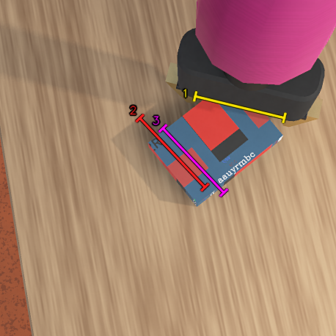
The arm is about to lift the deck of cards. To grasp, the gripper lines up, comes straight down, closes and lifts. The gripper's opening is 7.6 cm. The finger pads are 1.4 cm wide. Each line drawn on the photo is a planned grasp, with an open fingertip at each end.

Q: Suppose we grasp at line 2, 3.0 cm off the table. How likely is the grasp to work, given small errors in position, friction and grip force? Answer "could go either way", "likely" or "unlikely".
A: unlikely
